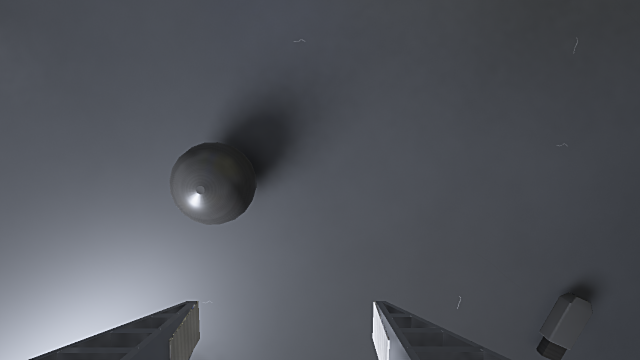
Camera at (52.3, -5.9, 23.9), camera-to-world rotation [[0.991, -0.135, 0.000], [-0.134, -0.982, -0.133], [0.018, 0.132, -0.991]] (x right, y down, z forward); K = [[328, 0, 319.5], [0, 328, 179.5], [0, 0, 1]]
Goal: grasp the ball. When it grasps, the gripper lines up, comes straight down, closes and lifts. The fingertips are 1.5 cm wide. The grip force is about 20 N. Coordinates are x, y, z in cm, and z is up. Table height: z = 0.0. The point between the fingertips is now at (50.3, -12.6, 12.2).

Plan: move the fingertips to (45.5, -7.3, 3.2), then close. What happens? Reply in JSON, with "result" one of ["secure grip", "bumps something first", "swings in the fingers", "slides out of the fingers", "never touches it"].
{"result": "secure grip"}
